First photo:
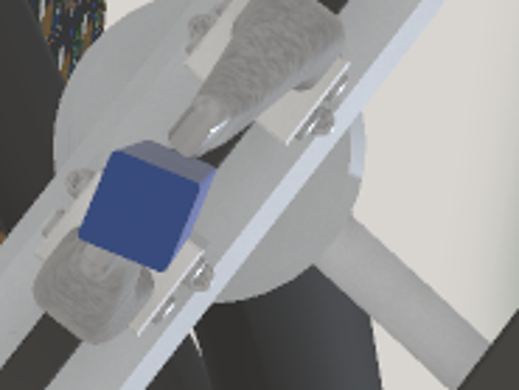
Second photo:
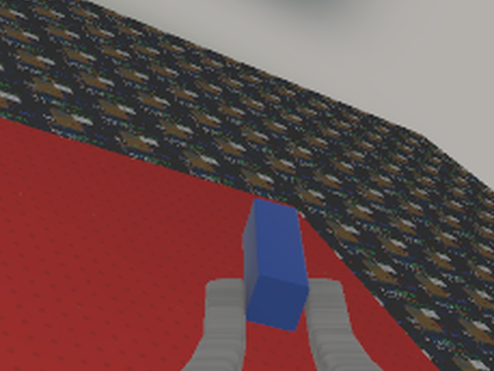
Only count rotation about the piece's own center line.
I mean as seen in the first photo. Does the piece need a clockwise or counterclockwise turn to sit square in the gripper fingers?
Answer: Clockwise
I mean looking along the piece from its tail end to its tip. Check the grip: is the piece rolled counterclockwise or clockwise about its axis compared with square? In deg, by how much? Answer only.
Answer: 16° clockwise
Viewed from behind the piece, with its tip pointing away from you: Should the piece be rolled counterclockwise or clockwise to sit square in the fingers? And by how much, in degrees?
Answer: 16° counterclockwise
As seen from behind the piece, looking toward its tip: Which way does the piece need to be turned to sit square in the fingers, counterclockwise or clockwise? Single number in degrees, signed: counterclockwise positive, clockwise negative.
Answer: 16
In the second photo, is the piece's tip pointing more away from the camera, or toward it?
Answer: Away
